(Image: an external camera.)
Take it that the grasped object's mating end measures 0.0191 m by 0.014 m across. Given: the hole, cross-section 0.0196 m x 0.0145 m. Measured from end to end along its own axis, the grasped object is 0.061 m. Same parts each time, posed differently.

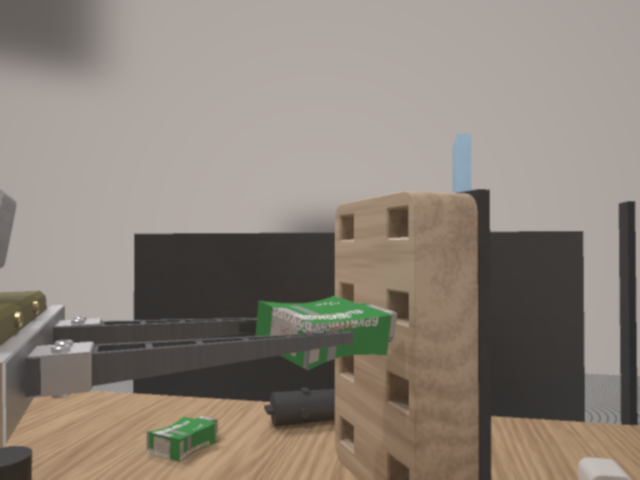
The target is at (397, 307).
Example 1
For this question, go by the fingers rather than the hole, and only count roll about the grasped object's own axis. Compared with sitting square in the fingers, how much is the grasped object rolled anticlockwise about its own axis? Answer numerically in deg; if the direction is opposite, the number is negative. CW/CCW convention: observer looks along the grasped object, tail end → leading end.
-8

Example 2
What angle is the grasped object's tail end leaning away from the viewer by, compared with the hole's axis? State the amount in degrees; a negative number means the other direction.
-19
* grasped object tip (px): (384, 321)
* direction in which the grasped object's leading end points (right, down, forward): [0.77, 0.02, 0.64]

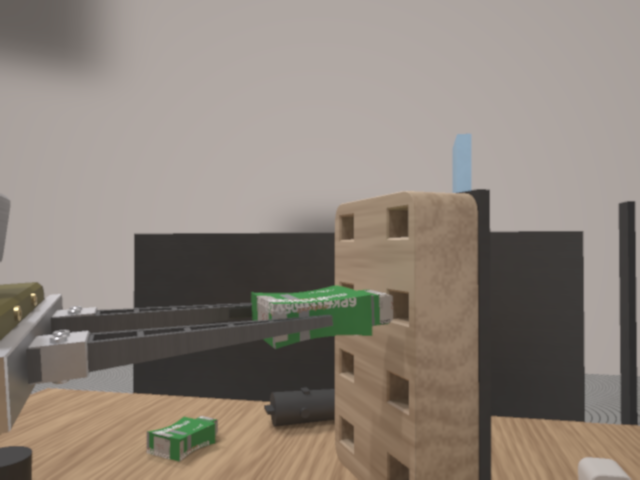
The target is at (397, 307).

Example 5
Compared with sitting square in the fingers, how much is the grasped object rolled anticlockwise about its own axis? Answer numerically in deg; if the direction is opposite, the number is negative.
0
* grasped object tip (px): (384, 305)
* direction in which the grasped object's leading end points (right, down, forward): [0.93, -0.05, 0.36]

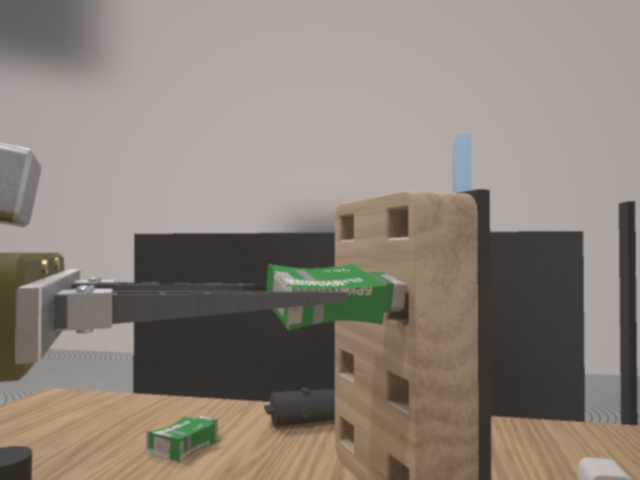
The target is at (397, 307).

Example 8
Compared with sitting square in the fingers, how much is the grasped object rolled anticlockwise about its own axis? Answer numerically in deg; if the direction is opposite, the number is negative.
-14

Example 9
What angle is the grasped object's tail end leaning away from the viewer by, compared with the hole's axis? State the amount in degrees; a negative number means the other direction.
0
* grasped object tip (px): (397, 291)
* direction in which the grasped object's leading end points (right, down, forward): [0.93, 0.01, 0.36]

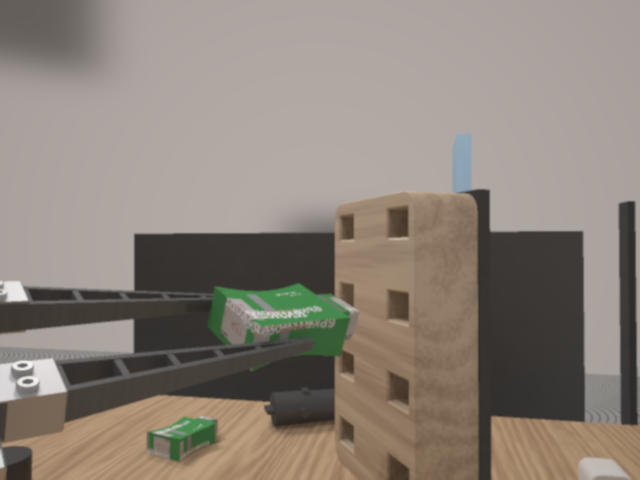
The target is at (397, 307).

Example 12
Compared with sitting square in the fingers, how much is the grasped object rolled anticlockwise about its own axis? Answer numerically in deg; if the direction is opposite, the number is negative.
0

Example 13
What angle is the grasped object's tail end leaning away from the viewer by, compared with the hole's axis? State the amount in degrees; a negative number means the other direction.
-18
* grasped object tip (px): (346, 315)
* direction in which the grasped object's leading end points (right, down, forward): [0.77, 0.03, 0.63]

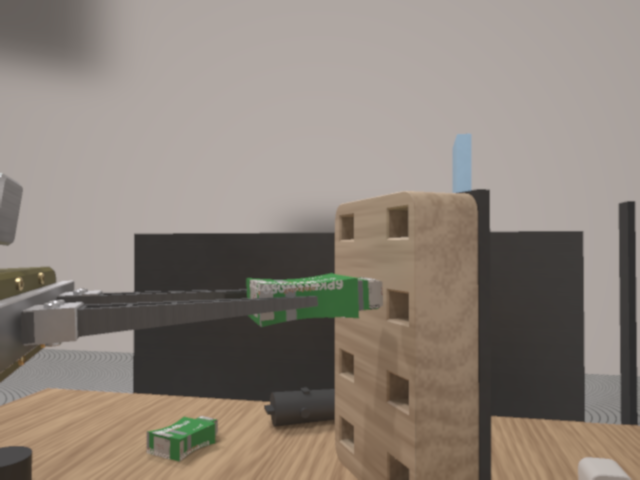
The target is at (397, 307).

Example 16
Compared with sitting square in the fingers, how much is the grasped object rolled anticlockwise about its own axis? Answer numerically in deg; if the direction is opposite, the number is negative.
0

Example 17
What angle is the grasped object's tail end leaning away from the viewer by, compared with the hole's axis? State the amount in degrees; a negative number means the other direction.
5
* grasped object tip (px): (376, 292)
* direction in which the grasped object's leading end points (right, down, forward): [0.96, -0.04, 0.28]

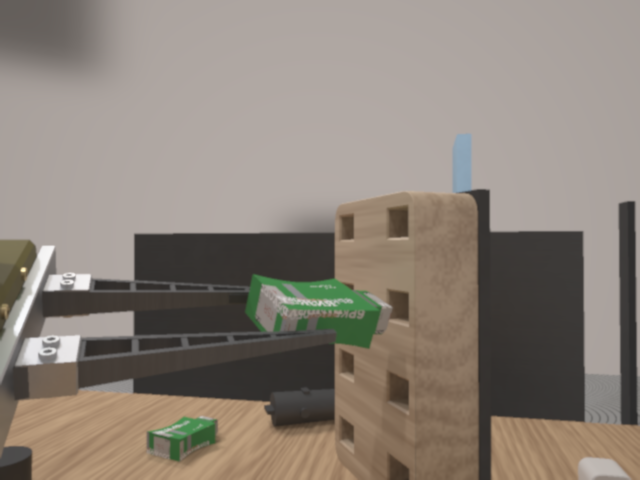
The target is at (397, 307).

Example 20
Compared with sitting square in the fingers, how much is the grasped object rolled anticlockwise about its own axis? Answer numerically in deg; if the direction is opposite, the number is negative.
1

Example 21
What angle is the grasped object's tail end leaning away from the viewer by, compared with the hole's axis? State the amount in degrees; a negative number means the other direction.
-11
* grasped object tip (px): (380, 312)
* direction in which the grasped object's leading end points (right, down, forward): [0.85, 0.08, 0.51]

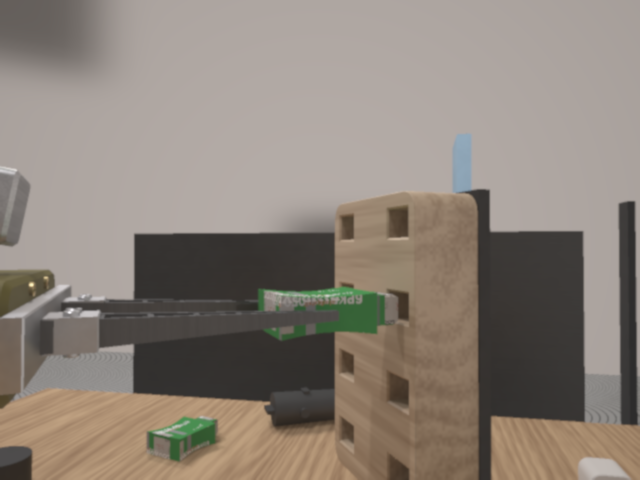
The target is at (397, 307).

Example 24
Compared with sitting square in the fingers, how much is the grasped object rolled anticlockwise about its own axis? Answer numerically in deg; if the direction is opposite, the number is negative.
0

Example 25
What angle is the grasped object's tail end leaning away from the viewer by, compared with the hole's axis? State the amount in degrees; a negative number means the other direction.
0
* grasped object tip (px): (389, 307)
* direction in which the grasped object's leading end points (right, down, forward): [0.93, 0.01, 0.36]

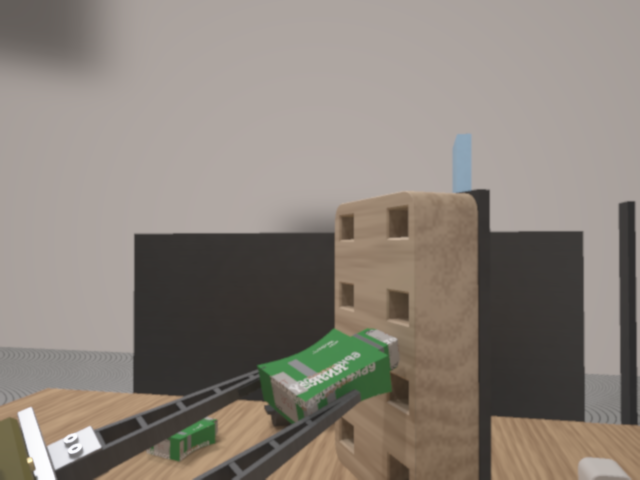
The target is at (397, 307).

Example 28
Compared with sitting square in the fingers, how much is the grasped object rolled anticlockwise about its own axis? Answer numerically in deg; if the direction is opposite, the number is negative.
0

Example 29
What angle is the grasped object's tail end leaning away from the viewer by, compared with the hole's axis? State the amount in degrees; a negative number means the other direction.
-9
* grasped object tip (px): (387, 344)
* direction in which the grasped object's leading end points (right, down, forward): [0.80, -0.28, 0.53]
